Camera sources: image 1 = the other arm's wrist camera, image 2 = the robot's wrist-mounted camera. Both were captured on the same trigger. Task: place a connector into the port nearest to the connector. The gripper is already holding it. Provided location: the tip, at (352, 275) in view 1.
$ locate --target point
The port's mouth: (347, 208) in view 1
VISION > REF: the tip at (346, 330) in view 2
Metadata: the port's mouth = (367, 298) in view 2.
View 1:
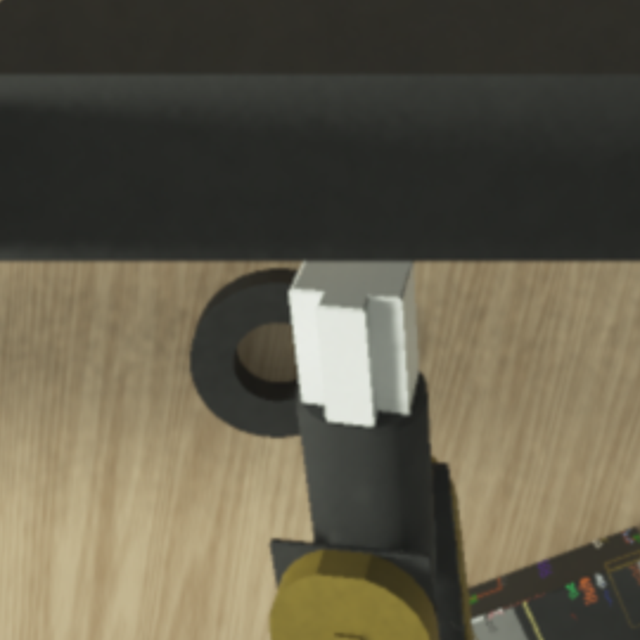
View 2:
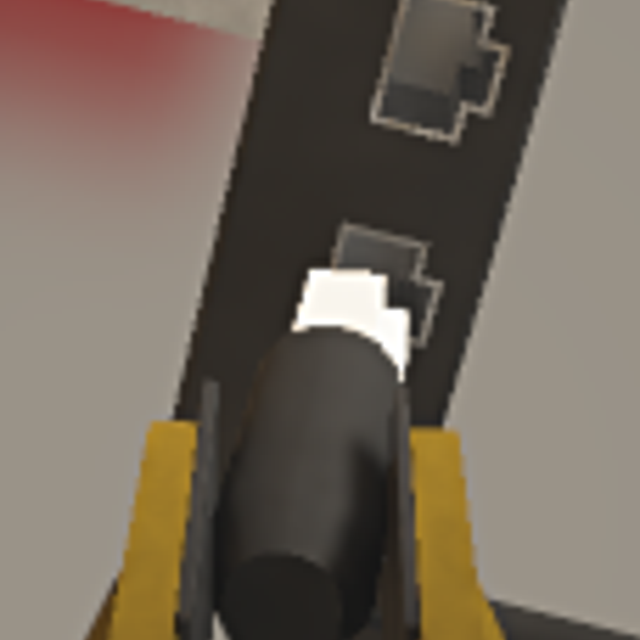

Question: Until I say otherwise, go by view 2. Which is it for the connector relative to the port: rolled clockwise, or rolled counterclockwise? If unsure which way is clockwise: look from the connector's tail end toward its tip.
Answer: Counterclockwise

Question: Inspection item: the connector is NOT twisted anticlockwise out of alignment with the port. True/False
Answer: False

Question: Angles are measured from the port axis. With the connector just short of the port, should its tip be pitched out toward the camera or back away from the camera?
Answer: Back away from the camera

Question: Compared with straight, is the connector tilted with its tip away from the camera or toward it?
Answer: It's tilted with its tip toward the camera.

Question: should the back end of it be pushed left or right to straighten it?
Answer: right

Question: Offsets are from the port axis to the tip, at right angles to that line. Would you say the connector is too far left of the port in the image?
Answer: Yes

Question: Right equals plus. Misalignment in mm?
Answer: -2 mm
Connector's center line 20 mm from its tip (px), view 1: (364, 421)
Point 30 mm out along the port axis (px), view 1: (350, 447)
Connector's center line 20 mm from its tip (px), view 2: (323, 429)
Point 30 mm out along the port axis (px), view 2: (359, 426)
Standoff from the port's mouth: 9 mm
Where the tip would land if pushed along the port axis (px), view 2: (349, 297)
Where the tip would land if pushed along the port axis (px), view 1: (351, 199)
